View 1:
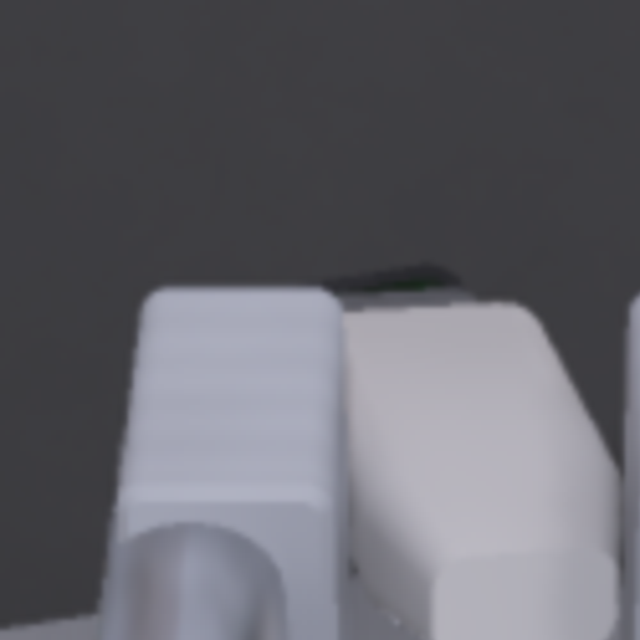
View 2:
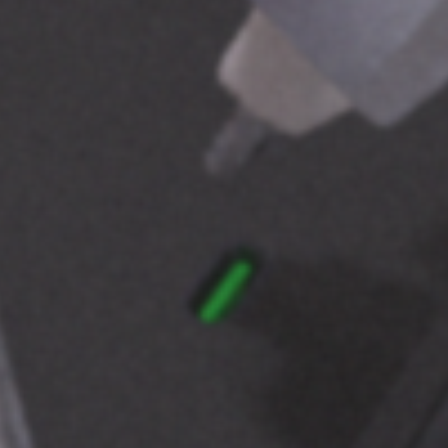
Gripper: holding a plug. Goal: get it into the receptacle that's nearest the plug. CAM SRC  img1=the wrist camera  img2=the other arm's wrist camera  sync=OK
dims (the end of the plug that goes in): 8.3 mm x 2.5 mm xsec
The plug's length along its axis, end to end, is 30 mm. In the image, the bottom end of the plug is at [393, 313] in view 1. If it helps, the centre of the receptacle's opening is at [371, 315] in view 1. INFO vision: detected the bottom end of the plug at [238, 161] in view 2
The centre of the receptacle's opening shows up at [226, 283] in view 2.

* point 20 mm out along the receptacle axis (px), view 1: [326, 413]
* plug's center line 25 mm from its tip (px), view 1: [500, 549]
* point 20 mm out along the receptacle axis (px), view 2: [274, 74]
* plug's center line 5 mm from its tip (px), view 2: [272, 110]
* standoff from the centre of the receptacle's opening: 9.1 mm
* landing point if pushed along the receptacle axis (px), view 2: [218, 253]
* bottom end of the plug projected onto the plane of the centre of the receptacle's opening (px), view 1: [410, 273]

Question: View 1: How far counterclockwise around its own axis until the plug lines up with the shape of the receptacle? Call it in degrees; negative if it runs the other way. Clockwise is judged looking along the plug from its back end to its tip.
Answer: 11

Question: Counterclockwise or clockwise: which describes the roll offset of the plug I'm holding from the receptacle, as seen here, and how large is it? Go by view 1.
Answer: Clockwise, 11°.

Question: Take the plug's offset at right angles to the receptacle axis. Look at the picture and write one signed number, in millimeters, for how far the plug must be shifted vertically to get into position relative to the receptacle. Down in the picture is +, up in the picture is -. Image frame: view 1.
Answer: +2.2 mm

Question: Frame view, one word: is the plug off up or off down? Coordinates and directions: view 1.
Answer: up

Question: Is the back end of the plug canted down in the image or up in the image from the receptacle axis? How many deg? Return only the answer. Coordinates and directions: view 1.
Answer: down, 11°

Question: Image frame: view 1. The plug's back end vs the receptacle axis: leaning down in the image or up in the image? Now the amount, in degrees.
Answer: down, 11°

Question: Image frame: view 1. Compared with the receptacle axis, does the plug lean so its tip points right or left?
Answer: left

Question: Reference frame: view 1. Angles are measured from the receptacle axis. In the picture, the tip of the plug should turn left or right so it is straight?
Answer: right
